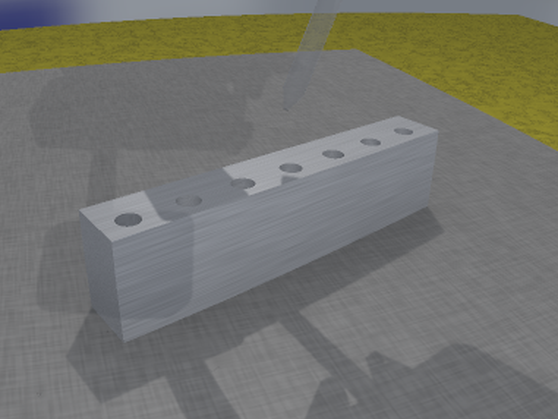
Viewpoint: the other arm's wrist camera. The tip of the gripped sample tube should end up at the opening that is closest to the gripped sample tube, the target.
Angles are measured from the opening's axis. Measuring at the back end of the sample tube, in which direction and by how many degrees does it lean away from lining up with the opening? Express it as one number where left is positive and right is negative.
-19°

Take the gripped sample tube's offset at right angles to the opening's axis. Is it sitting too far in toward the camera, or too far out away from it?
Too far out away from it

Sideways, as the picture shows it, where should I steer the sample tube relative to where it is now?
Further right

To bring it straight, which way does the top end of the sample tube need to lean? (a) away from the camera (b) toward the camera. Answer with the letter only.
b

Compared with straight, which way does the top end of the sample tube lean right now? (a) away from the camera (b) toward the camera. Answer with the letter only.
a
